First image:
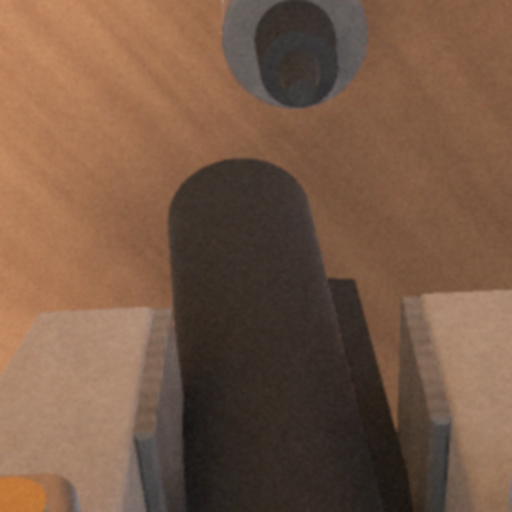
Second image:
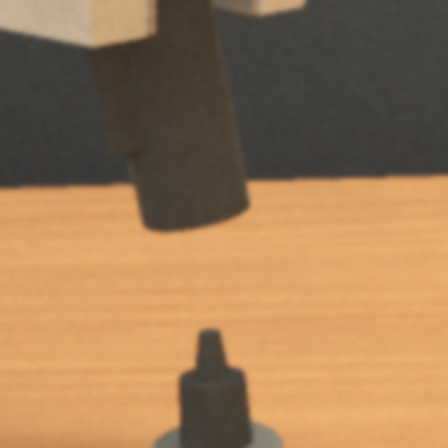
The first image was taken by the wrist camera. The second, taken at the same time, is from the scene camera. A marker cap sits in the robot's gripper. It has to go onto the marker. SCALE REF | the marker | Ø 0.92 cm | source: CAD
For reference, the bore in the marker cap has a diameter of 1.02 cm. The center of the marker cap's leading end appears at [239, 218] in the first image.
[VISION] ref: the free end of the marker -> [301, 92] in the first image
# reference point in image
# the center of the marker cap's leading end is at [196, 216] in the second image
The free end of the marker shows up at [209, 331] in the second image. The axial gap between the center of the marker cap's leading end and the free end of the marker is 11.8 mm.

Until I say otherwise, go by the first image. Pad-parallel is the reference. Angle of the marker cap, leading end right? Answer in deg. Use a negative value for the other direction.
-5
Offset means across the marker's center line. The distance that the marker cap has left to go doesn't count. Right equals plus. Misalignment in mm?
-6.9 mm
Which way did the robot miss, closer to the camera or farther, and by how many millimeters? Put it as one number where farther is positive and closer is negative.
+7.2 mm
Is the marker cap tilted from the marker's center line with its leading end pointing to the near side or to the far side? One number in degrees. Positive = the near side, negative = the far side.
6
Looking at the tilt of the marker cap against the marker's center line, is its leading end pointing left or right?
left
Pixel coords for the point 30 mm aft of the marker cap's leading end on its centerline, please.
[275, 454]
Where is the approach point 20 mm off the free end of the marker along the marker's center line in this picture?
[314, 187]
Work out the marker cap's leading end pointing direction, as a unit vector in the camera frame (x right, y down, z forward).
[-0.14, -0.72, 0.68]
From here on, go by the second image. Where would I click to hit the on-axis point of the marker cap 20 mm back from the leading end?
[164, 57]
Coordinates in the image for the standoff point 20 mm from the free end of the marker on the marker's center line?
[198, 170]
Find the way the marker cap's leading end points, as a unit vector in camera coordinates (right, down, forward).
[0.17, 0.93, 0.32]
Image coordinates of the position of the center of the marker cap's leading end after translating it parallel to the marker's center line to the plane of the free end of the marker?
[202, 307]
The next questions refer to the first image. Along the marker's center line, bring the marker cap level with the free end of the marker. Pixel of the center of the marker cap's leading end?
[239, 162]
